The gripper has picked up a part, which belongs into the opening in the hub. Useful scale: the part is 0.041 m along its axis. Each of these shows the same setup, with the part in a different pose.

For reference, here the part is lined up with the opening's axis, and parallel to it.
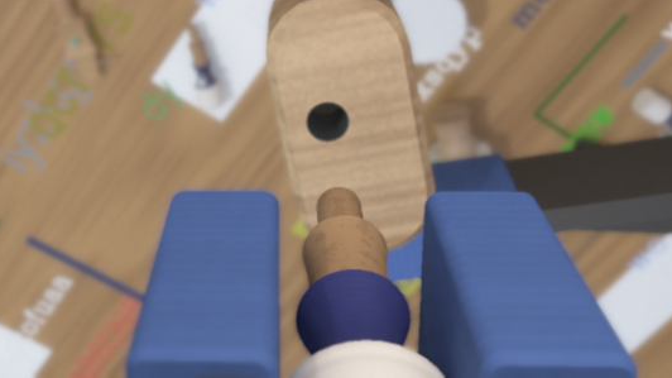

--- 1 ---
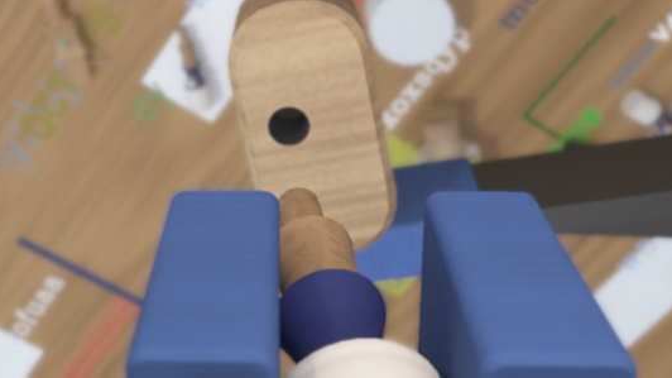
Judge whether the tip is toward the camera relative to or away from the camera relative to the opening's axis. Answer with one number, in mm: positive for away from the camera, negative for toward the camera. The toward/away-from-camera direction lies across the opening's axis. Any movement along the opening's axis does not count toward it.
-0.9
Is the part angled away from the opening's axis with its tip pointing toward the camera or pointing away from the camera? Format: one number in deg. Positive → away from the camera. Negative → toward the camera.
0.0
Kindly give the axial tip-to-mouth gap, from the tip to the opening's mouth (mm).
23.0 mm

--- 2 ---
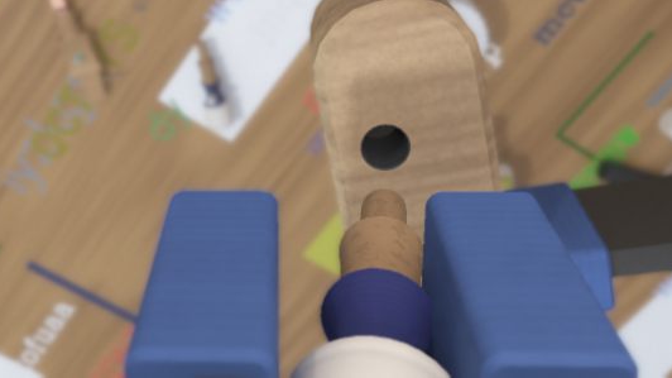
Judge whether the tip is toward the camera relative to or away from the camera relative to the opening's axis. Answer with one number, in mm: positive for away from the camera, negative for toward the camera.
2.8
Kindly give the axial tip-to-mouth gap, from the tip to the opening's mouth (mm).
8.0 mm

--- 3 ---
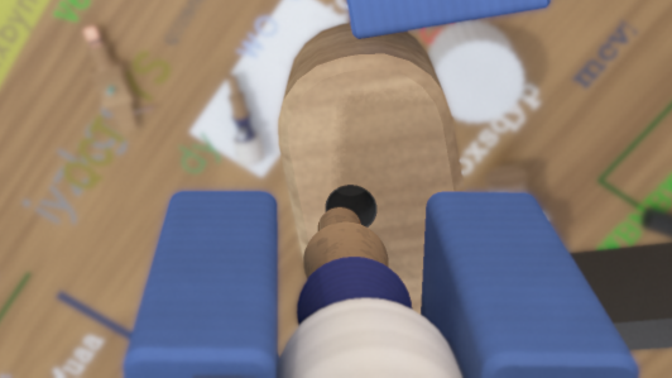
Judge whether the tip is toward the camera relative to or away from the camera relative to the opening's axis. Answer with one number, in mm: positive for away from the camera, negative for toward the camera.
0.7
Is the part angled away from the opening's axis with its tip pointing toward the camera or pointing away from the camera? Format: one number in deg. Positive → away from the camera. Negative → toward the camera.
5.9
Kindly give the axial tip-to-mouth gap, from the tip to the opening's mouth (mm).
3.0 mm

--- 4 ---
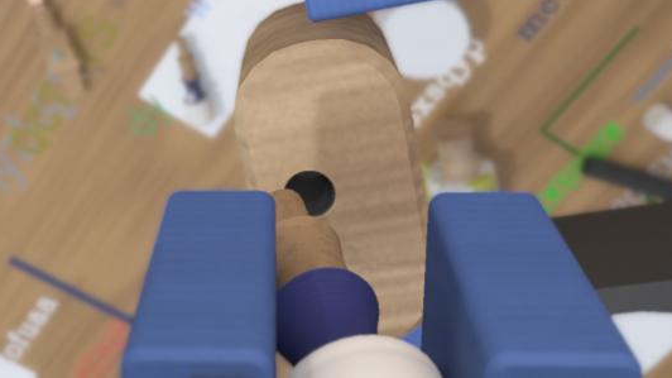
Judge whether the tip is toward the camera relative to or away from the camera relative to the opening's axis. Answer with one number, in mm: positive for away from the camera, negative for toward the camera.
0.0
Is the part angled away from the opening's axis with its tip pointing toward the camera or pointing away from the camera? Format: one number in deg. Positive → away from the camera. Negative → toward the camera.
0.4
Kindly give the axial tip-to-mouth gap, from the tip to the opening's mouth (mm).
2.9 mm

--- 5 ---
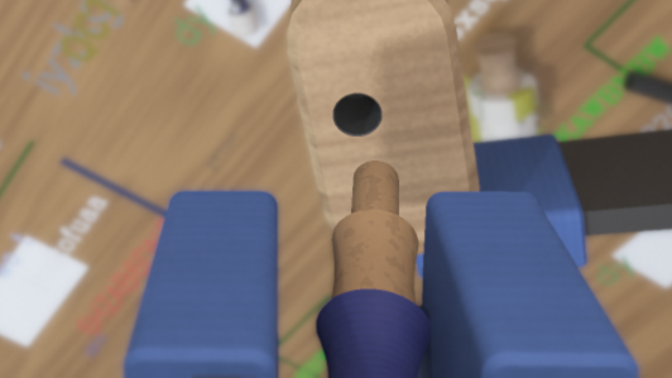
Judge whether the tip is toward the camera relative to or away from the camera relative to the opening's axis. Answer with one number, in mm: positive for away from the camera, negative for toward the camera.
1.5
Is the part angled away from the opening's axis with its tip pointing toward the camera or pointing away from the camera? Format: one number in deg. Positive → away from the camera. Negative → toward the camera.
-6.6
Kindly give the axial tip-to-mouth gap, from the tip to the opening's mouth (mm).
10.4 mm

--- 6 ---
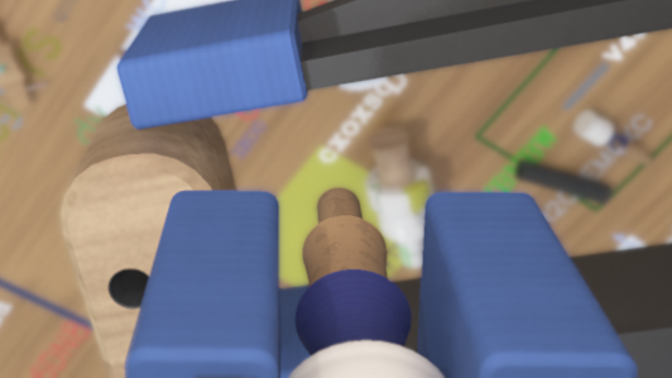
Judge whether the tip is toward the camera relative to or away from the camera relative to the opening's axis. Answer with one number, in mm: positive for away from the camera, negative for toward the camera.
-16.5
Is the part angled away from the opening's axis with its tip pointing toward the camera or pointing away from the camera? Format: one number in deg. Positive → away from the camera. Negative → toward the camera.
1.4
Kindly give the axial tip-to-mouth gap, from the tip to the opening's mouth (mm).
7.2 mm
